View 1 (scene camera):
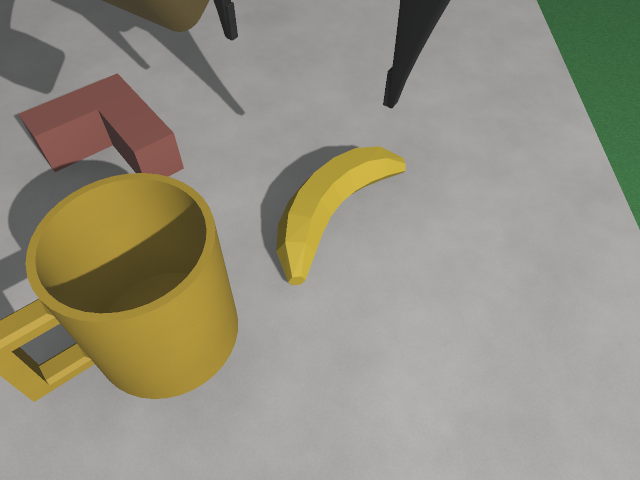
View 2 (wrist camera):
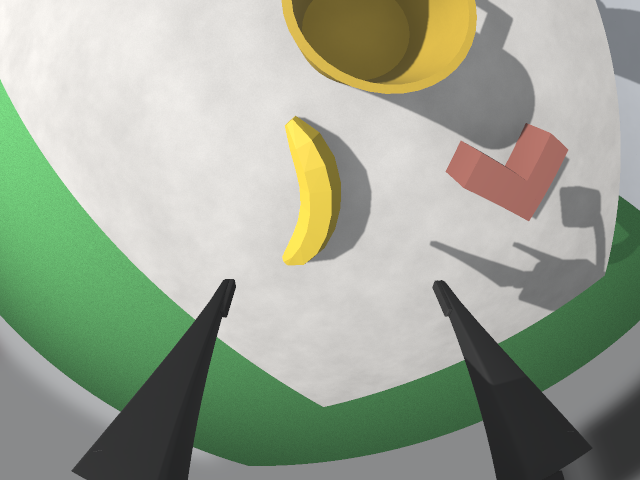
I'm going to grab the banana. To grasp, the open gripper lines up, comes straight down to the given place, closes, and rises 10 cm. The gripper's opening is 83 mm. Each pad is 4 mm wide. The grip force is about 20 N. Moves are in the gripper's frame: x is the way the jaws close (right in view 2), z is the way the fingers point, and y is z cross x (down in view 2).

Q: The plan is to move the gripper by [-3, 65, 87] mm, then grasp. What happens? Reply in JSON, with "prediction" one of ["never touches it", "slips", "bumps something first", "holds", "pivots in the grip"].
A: {"prediction": "never touches it"}

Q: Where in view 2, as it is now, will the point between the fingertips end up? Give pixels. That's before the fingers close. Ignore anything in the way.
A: [321, 270]

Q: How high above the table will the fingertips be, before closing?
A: 14 mm
